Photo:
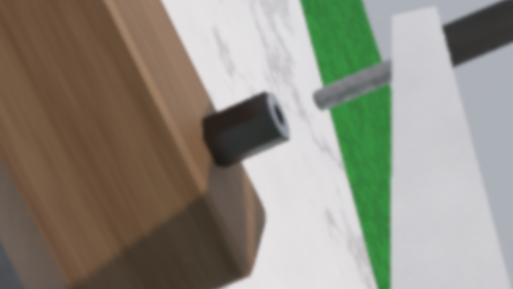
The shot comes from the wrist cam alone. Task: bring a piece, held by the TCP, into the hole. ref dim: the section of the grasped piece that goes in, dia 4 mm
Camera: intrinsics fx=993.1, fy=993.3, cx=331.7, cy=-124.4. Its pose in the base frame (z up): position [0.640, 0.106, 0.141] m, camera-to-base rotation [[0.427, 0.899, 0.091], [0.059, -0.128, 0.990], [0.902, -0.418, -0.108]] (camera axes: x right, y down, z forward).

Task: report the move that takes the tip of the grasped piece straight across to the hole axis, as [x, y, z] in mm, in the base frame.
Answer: [-0.4, 0.6, 0.0]
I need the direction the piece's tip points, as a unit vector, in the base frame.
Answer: [-0.01, -0.01, -1.00]
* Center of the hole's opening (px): (278, 114)
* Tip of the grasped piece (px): (315, 102)
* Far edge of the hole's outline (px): (281, 113)
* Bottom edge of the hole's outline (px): (283, 126)
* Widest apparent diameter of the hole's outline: 24 px
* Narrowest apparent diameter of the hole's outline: 6 px
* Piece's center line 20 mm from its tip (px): (415, 60)
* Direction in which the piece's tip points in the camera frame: [-0.91, 0.41, 0.10]
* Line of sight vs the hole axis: 76 degrees
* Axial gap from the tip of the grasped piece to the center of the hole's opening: 7.4 mm
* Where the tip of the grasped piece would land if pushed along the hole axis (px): (279, 118)
